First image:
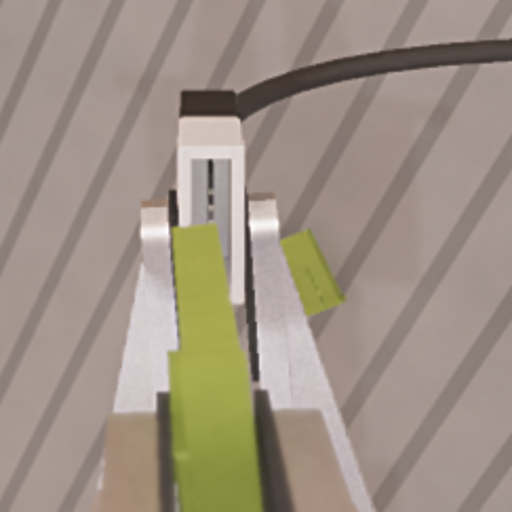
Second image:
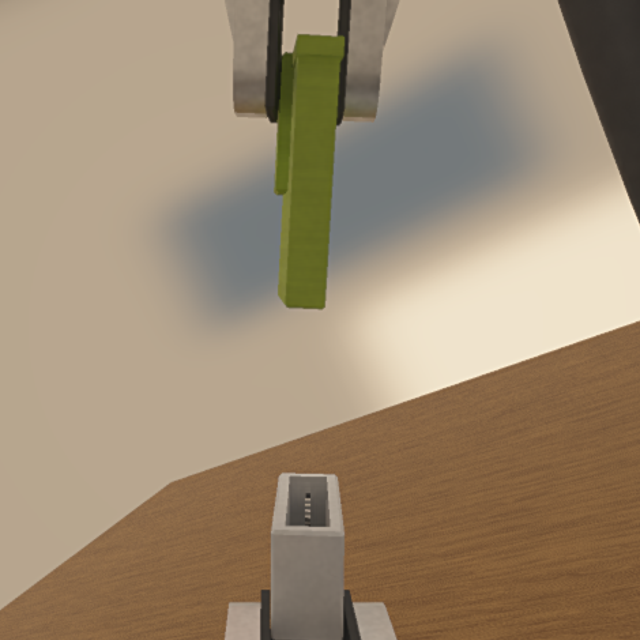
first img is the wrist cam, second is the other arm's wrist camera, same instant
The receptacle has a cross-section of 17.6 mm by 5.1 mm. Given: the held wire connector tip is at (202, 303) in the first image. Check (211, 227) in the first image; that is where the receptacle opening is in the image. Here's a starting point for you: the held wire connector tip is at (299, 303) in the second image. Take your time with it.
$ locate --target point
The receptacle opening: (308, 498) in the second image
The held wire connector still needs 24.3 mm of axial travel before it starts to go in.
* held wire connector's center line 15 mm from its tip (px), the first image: (212, 381)
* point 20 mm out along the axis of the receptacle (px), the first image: (215, 300)
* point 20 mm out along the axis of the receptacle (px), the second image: (309, 339)
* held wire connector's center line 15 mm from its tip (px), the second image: (305, 179)
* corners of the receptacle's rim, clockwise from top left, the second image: (289, 475), (326, 476), (330, 527), (285, 525)
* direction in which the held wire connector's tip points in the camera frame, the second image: [-0.05, 0.99, 0.11]
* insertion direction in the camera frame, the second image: [0.00, 0.99, 0.11]
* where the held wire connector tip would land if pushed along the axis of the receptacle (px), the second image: (297, 493)
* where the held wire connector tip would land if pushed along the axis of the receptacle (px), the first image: (200, 214)

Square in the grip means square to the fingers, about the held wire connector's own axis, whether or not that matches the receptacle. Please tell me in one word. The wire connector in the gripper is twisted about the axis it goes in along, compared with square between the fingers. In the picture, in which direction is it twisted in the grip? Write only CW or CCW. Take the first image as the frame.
CCW

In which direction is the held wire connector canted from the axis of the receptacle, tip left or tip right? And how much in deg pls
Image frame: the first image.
left, 3°

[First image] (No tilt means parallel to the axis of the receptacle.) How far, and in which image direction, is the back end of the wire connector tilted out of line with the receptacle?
3° to the right

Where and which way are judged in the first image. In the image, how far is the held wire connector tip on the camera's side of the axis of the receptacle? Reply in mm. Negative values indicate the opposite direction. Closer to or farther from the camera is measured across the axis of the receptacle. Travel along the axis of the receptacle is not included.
1.8

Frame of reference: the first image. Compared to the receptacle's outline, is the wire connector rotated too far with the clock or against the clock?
against

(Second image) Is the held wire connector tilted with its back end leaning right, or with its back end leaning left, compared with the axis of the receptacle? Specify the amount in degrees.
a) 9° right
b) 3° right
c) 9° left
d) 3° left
b

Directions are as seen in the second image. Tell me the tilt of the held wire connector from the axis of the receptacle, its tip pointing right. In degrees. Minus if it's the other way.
-3

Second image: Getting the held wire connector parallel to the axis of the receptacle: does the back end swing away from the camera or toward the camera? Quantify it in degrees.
0°
